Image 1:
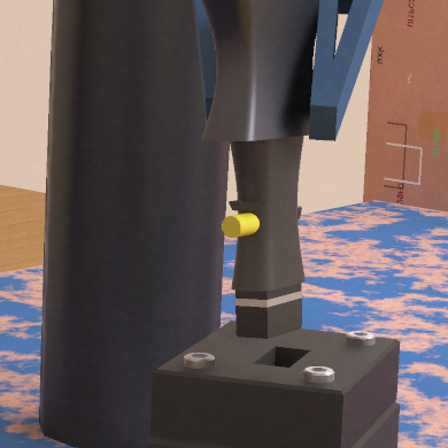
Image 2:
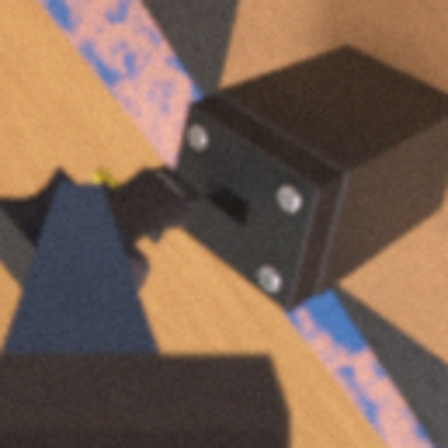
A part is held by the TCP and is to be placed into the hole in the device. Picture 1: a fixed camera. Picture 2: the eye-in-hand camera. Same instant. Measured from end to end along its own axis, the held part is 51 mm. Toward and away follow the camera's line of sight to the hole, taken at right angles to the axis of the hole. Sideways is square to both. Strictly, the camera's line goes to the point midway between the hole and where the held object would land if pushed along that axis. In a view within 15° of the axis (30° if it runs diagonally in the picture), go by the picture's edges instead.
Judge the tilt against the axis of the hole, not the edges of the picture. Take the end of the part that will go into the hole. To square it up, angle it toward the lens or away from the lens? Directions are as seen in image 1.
Away from the lens
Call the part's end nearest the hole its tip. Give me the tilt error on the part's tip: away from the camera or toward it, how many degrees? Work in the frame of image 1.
Toward the camera, 4.9°
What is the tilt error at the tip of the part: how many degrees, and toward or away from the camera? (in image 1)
4.9° toward the camera
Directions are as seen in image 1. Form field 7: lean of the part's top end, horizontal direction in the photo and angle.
Left, 3.4°
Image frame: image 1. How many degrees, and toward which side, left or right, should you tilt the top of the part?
3.4 degrees, right
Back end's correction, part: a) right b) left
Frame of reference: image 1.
a
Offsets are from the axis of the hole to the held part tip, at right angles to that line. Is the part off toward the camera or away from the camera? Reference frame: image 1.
toward the camera
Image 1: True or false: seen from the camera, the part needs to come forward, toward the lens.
False
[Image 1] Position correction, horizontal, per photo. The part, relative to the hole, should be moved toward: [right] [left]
Right
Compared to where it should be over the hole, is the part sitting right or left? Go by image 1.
left
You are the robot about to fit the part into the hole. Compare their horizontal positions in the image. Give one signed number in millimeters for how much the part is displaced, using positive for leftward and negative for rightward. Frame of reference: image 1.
+2.1 mm
